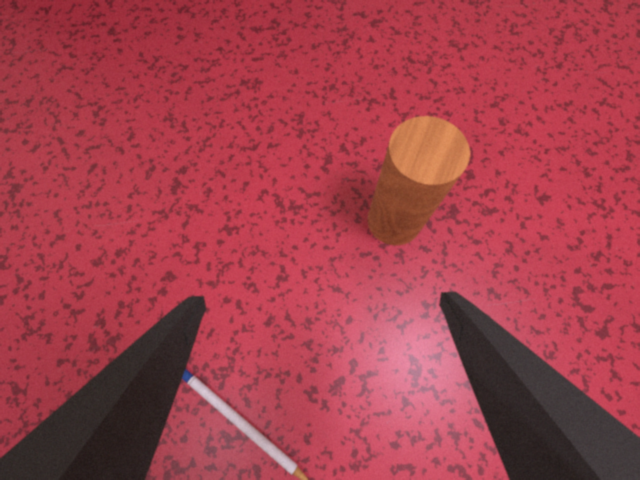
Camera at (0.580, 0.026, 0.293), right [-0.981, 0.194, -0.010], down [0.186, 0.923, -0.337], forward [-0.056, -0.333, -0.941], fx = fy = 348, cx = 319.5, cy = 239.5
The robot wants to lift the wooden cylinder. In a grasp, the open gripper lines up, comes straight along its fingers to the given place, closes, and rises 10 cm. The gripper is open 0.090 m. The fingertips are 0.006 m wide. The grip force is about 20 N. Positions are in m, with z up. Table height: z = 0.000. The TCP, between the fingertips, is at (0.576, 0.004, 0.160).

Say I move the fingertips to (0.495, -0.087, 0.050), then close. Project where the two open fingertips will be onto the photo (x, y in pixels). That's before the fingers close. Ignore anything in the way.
(344, 192) and (459, 190)

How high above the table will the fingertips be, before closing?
0.050 m

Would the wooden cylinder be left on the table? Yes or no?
No
